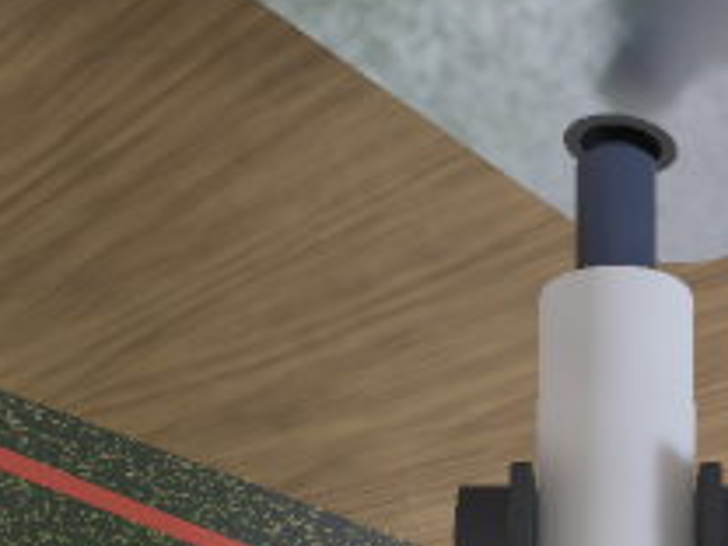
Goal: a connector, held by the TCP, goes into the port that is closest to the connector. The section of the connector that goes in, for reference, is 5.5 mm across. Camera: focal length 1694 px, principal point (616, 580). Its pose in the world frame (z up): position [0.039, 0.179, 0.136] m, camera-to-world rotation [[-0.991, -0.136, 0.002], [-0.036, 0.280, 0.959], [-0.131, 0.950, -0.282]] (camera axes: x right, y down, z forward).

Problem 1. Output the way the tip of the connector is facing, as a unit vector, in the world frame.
[0.13, 0.01, -0.99]
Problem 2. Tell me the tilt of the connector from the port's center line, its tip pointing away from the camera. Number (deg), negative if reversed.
1
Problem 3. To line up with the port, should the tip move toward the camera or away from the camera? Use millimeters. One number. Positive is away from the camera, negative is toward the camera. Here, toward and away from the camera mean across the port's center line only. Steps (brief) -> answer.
Tip at (616, 156), port at (620, 145)
Gap along the axis ≈ 2.9 mm
Pushed straight in, it lands at (621, 119)
Its miss has a component of 26.2 px toward the camera
Scale that way ≈ 7.54 px/mm
Offset = 26.2 / 7.54 = 3.5 mm
Answer: 3.5
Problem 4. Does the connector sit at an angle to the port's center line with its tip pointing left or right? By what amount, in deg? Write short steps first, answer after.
Tip at (616, 156)
20 mm back along its center line: (616, 425)
If it were straight, that would be at (576, 423)
The difference has a component of 39.7 px right
At about 15.18 px/mm, that's 39.7 / 15.18 = 2.6 mm
Its rear end leans asin(2.6 / 20) = 7° that way, so its tip points left
Answer: Left, 7°
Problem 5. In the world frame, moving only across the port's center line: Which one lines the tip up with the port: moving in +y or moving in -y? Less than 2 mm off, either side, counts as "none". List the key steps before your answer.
Move right ≈ 0.2 mm, along [-1.00, 0.04, 0.00]
Move away from the camera ≈ 3.5 mm, along [0.04, 1.00, 0.00]
y: 0.2 × 0.04 + 3.5 × 1.0 = 3.5 mm
Answer: +y
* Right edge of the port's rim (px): (661, 152)
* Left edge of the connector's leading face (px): (588, 155)
